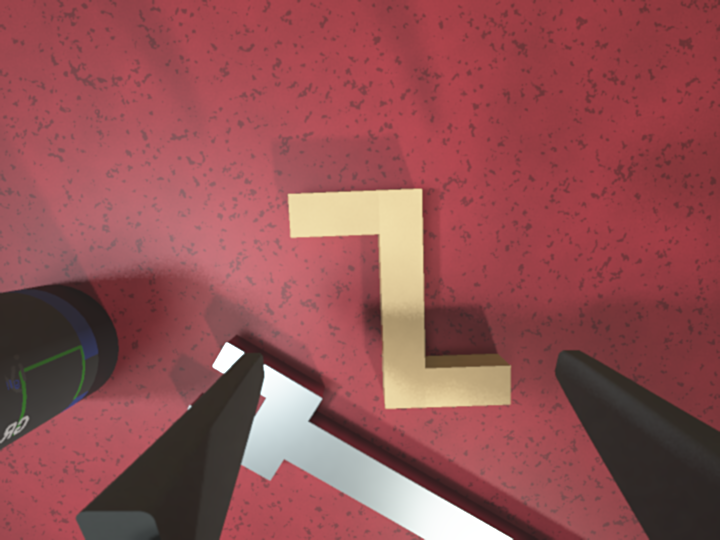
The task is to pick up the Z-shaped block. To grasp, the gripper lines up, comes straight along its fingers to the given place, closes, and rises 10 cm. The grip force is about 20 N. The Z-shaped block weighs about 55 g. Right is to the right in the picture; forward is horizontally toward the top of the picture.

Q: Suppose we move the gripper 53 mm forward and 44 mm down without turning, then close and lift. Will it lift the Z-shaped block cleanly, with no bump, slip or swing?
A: No.
